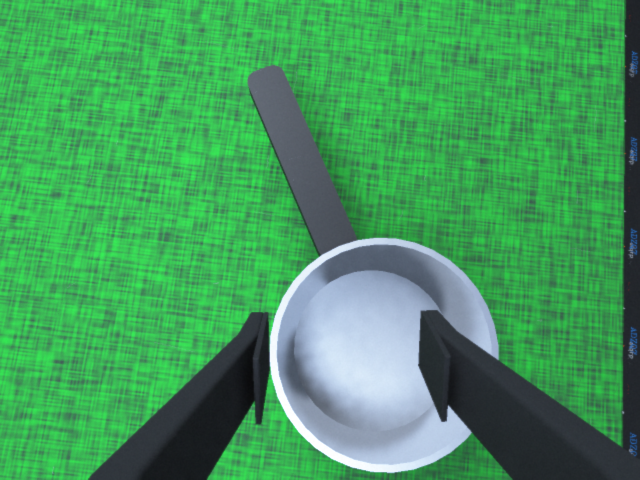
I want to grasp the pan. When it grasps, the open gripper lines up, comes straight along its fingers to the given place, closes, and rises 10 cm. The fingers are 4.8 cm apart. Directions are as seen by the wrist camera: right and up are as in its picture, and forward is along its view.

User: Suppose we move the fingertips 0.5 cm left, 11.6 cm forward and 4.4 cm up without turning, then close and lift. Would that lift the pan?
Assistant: No

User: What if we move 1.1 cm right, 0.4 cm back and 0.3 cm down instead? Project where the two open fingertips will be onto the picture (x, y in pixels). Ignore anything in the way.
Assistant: (302, 350) and (455, 348)

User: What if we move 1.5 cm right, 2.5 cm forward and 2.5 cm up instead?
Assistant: (316, 258) and (446, 256)

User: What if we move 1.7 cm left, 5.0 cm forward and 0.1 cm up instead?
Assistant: (241, 314) and (356, 313)

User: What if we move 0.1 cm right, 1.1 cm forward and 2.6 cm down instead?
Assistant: (275, 410) and (416, 408)
